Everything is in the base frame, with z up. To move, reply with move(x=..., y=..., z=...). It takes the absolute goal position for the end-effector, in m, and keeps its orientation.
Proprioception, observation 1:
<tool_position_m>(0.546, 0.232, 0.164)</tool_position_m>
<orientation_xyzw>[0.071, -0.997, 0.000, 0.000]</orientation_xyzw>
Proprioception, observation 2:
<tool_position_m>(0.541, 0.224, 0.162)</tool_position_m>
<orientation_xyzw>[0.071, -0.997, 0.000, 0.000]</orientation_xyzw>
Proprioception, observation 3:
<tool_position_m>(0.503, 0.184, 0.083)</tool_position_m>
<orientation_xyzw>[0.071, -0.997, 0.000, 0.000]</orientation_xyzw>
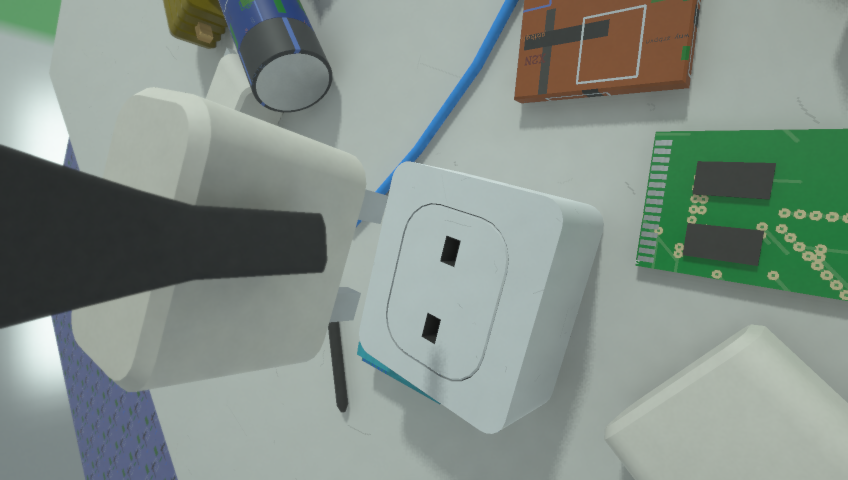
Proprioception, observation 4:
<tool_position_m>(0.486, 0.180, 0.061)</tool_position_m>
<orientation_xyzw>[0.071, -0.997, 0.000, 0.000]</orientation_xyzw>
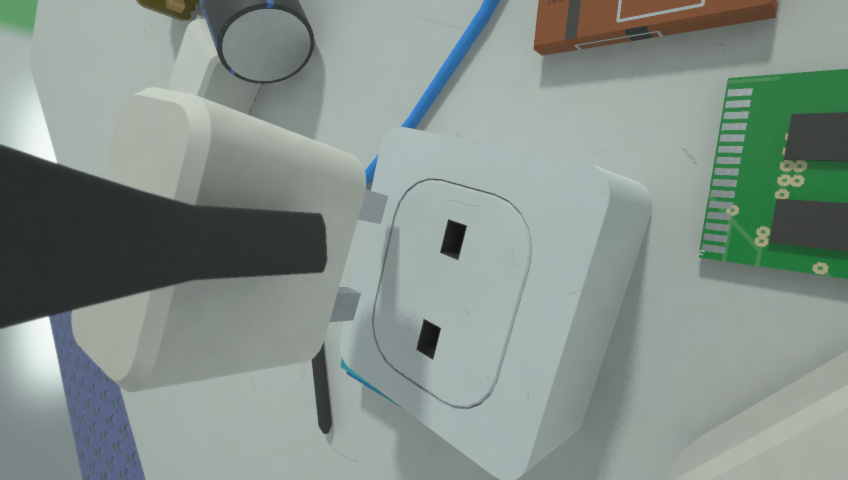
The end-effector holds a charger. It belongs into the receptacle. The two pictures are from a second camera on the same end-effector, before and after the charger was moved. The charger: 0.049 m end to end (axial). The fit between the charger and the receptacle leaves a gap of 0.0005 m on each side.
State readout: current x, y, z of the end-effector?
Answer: (0.486, 0.180, 0.061)

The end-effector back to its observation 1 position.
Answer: move(x=0.546, y=0.232, z=0.164)
